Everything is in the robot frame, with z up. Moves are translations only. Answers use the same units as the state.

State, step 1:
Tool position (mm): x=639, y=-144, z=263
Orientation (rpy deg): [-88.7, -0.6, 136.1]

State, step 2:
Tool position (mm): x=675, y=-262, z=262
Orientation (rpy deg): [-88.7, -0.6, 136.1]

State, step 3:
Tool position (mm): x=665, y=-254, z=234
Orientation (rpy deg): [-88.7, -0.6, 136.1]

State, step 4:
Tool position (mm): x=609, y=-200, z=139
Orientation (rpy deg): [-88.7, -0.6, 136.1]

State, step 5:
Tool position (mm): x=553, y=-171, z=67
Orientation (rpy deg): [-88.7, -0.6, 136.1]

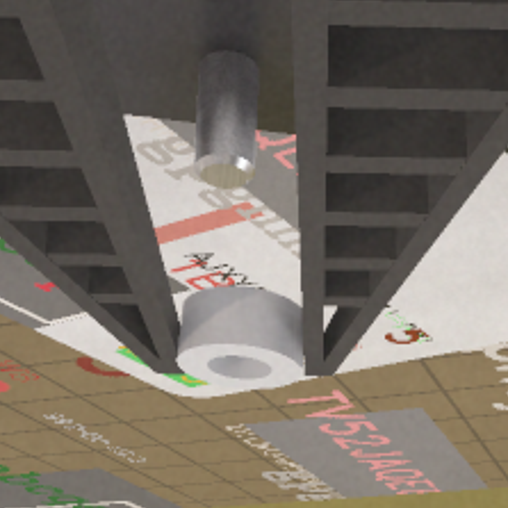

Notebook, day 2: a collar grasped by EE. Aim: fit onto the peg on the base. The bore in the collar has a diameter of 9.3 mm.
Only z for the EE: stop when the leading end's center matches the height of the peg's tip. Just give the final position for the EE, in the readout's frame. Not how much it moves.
x=553, y=-171, z=49
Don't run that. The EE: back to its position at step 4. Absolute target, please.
x=609, y=-200, z=139
